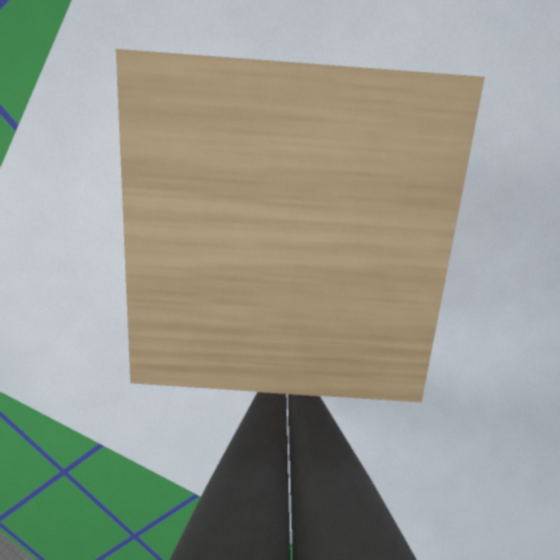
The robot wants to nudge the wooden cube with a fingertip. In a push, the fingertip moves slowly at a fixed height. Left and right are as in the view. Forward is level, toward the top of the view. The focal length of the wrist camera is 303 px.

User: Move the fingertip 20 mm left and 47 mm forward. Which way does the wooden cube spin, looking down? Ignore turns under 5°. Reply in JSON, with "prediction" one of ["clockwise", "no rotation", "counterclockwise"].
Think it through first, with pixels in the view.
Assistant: The push goes from (286, 388) to (217, 239).
In the view, it goes mostly up.
The center of mass is at (285, 235). Projected to the push's height, it's at (284, 230).
The push's line passes left of the center of mass.
Pushing up, left of the center of mass, turns it clockwise.
Answer: {"prediction": "clockwise"}
